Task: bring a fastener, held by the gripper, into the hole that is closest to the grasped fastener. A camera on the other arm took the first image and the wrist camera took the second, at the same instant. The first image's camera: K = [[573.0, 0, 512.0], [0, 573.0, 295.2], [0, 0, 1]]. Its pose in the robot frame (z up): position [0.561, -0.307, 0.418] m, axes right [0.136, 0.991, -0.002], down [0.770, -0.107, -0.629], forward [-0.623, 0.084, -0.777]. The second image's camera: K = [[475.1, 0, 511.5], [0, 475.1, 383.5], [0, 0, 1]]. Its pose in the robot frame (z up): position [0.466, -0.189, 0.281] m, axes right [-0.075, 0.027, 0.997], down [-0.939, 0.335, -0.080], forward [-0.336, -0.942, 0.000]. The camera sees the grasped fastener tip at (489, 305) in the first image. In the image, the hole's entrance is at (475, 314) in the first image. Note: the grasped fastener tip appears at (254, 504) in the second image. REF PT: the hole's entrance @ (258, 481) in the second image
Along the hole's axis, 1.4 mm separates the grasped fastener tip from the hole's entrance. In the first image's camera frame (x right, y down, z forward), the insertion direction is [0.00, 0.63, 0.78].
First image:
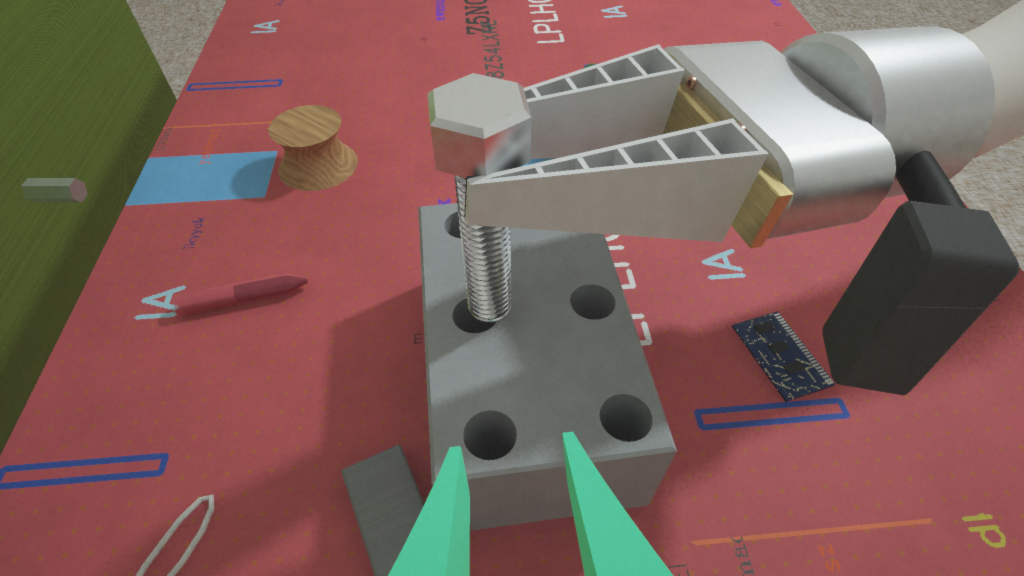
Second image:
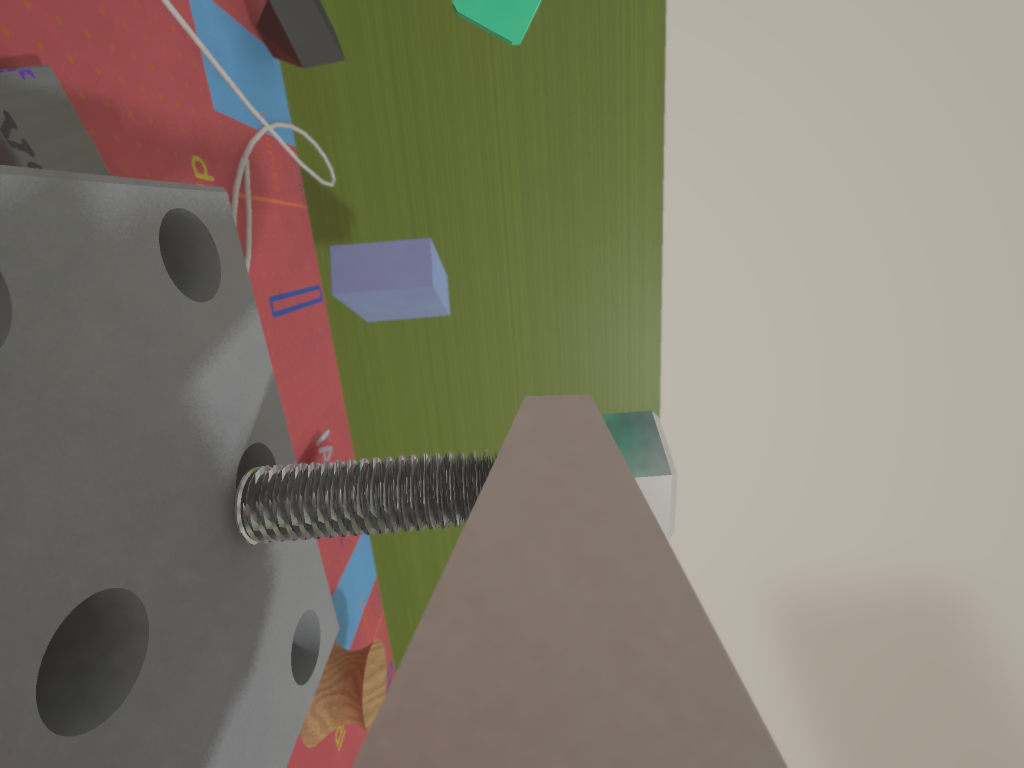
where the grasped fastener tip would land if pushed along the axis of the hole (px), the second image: (248, 504)
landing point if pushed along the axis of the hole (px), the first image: (489, 307)
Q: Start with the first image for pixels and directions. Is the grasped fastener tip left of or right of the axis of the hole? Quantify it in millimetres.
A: right, 6.7 mm
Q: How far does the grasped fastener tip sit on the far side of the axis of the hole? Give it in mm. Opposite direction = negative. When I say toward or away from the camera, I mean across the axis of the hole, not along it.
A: +3.2
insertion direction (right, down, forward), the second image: [-1.00, 0.08, 0.00]
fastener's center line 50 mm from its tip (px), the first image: (485, 226)
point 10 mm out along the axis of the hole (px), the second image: (295, 478)
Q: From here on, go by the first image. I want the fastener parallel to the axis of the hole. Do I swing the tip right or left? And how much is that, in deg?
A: left, 0.1 degrees
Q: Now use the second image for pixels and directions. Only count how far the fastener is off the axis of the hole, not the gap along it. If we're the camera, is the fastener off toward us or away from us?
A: toward us
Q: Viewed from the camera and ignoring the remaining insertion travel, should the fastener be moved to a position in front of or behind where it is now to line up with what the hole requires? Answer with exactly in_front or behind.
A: behind
